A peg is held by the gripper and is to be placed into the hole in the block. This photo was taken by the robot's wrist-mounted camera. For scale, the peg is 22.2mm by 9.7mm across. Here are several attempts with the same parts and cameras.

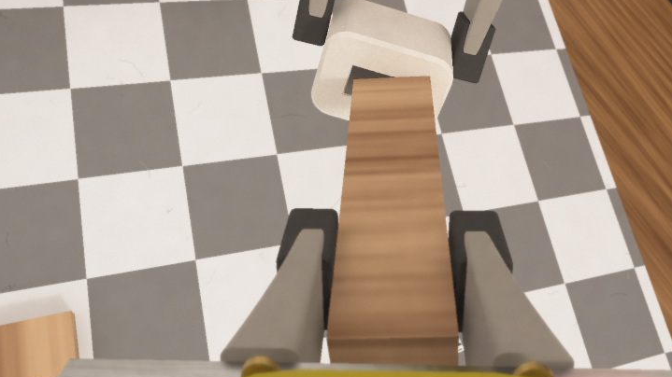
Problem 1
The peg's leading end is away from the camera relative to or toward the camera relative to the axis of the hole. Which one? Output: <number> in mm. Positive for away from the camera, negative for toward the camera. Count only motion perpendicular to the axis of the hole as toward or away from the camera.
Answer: 0
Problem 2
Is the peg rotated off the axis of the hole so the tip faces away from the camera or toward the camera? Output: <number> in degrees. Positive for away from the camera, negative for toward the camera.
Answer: 3
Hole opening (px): (384, 90)
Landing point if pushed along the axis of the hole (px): (392, 90)
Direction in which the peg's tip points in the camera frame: [0.03, -0.55, 0.83]

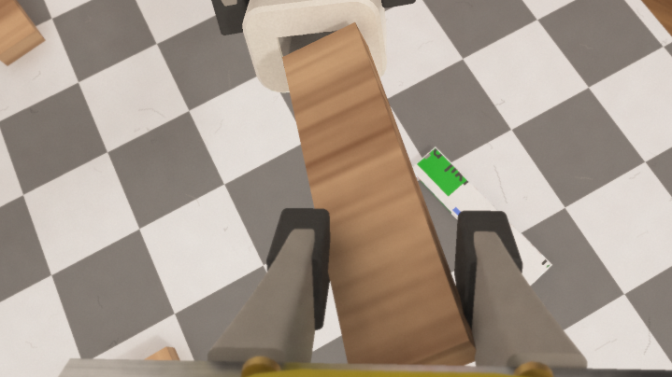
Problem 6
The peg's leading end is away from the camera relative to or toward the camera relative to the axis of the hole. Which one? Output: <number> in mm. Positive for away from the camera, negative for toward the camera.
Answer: -2
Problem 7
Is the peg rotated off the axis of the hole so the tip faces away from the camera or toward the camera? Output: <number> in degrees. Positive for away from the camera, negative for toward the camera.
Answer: -4
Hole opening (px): (320, 49)
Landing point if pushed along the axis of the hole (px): (326, 42)
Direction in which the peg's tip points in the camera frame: [-0.23, -0.71, 0.67]

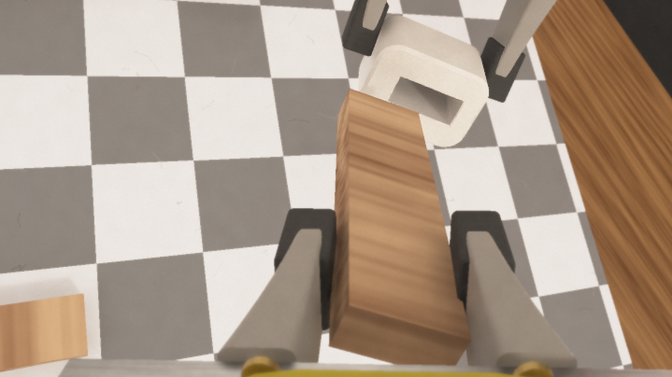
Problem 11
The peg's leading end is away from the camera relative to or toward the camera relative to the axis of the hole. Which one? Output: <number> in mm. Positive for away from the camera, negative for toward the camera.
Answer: -6
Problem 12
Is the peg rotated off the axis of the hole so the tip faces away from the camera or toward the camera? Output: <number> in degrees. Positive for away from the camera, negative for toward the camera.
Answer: 7
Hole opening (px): (425, 102)
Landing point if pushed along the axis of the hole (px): (379, 88)
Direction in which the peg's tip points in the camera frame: [-0.03, -0.46, 0.89]

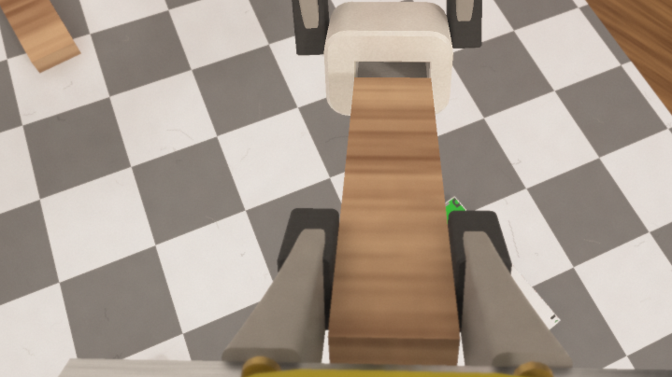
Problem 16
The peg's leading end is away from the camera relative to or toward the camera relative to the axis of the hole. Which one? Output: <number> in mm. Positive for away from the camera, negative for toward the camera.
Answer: 0
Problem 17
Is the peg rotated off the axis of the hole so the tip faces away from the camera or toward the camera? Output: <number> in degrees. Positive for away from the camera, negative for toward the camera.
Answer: 0
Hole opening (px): (392, 77)
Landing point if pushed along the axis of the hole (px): (392, 77)
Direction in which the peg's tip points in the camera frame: [0.03, -0.55, 0.83]

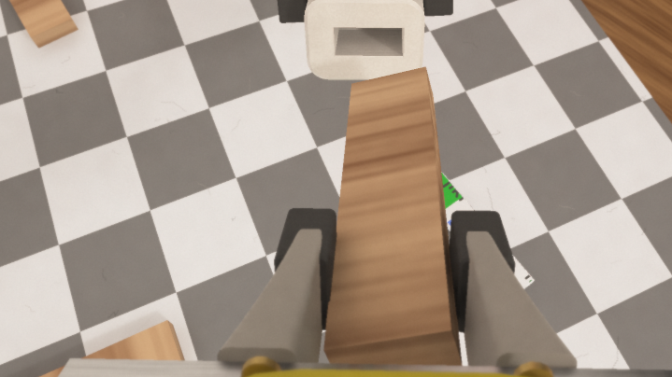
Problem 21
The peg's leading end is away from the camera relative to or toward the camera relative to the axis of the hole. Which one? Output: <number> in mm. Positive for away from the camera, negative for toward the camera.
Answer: 2
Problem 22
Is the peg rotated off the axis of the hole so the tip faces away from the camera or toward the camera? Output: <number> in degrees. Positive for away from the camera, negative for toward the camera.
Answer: 0
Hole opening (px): (368, 42)
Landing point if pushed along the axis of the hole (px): (392, 48)
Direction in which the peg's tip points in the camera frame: [0.03, -0.57, 0.82]

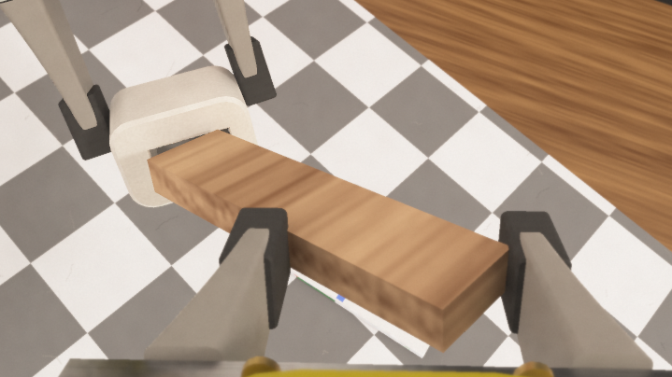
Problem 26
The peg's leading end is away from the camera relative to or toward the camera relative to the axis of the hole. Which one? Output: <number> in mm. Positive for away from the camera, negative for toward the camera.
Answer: -4
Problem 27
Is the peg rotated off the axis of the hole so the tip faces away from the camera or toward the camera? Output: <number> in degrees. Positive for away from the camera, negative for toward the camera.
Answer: 5
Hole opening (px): (194, 154)
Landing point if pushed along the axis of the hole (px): (184, 144)
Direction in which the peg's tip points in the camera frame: [-0.75, -0.25, 0.62]

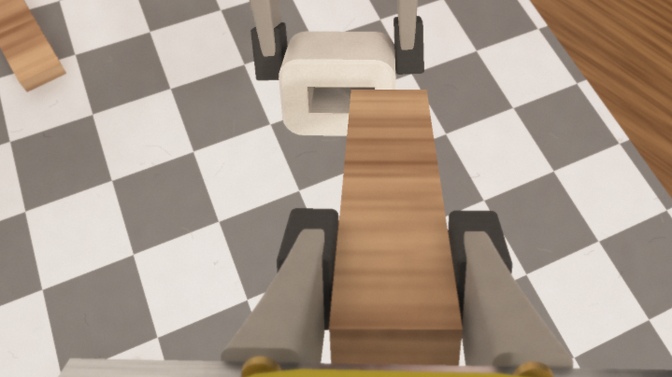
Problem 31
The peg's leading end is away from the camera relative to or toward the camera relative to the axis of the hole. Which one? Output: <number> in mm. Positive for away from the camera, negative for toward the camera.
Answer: -12
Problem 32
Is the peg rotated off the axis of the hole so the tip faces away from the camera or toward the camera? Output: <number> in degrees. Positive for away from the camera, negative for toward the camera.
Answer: 3
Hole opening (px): (341, 100)
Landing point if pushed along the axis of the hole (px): (388, 70)
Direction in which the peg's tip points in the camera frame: [0.01, -0.50, 0.87]
